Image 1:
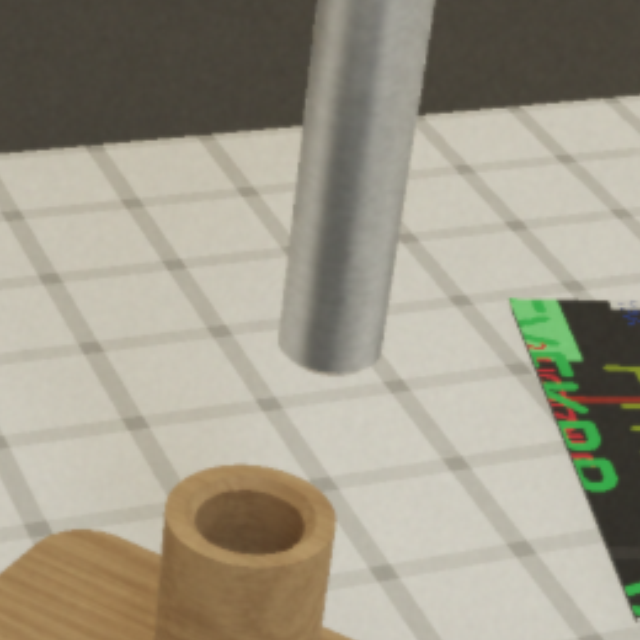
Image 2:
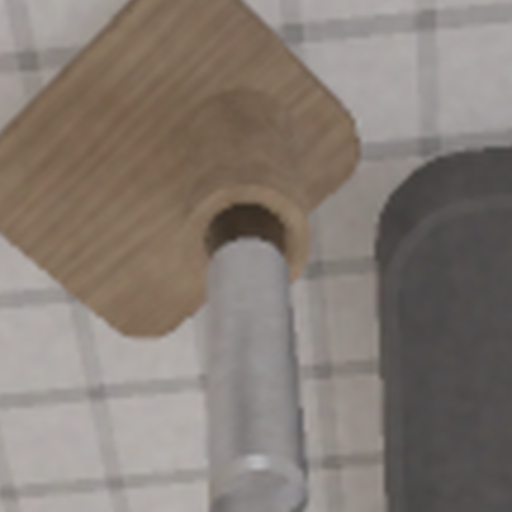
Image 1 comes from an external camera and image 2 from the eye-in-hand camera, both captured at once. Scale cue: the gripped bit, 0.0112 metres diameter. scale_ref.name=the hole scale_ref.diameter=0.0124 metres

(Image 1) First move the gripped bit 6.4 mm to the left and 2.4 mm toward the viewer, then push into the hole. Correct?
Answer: Yes. It's already straight, so go ahead.
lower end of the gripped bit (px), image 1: (328, 353)
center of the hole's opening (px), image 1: (250, 514)
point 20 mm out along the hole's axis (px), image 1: (267, 363)
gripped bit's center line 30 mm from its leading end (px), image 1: (362, 97)
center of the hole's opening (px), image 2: (246, 244)
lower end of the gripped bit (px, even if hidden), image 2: (247, 272)
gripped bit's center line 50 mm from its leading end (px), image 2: (259, 498)
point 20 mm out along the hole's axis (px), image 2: (248, 313)
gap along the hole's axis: 20.6 mm
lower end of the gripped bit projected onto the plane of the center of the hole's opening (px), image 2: (245, 203)
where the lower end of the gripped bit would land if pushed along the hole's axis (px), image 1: (308, 508)
